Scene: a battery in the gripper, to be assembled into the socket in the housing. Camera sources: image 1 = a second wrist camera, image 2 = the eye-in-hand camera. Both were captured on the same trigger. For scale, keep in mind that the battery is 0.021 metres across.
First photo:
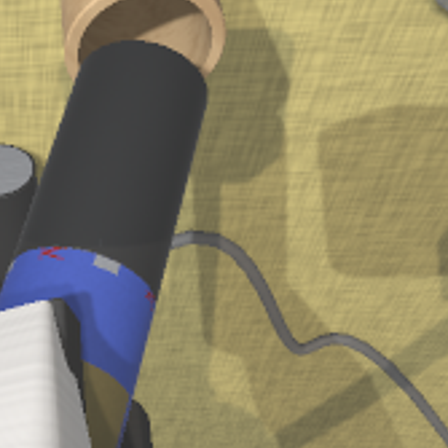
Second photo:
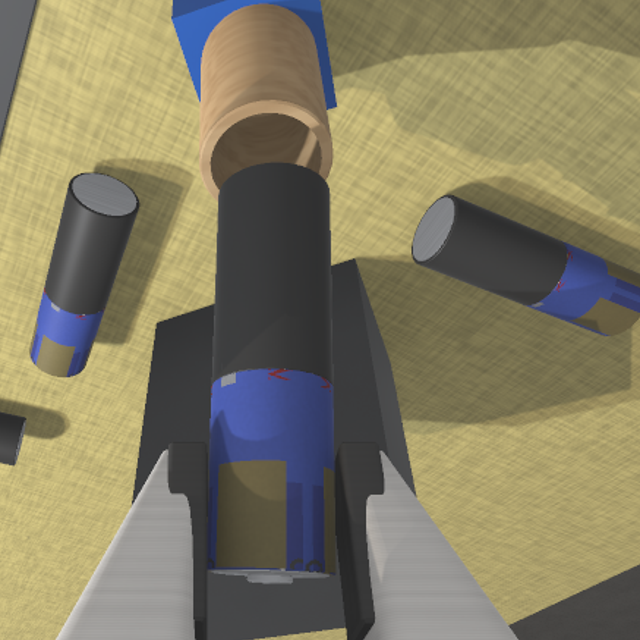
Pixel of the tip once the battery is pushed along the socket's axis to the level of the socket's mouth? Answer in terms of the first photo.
[137, 59]
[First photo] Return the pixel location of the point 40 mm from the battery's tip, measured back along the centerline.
[77, 299]
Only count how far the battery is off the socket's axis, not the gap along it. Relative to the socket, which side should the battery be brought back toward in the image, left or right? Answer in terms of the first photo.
Right
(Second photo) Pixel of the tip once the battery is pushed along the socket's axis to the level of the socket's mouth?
[271, 171]
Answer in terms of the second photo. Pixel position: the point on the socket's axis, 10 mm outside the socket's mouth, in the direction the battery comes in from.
[268, 197]
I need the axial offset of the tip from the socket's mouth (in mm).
7 mm
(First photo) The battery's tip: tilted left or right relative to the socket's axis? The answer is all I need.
Right
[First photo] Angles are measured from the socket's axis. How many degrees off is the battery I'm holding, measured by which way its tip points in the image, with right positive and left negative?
18°
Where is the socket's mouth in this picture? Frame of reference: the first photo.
[144, 49]
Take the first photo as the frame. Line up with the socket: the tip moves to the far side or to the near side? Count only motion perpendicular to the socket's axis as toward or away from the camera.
Near side
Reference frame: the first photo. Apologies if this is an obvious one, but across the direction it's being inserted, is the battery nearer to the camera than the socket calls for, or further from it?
further
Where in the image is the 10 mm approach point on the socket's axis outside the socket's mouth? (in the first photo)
[150, 91]
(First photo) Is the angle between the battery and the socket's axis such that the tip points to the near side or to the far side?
Near side
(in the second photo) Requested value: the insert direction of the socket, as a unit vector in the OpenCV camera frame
[0.02, -0.83, 0.56]
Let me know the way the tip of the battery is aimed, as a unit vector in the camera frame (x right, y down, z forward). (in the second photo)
[0.04, -0.96, 0.27]
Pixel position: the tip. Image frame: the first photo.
[141, 89]
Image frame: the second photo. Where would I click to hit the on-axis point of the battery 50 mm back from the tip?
[271, 453]
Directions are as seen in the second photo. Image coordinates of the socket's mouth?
[265, 164]
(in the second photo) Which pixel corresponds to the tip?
[273, 195]
